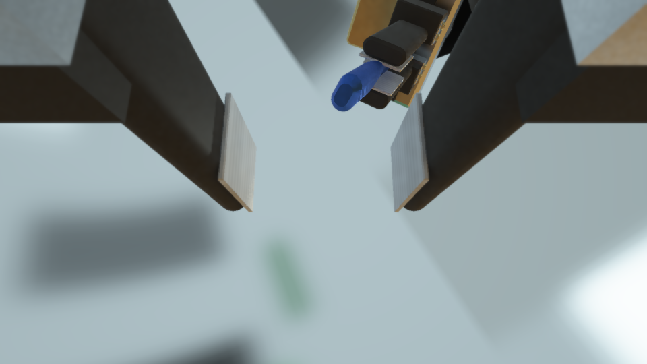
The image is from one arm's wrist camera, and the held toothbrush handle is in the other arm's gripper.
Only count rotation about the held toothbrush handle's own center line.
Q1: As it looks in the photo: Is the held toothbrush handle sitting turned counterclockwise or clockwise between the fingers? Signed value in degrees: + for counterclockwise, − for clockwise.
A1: -10
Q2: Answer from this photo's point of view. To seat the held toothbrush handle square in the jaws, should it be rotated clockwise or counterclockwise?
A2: counterclockwise
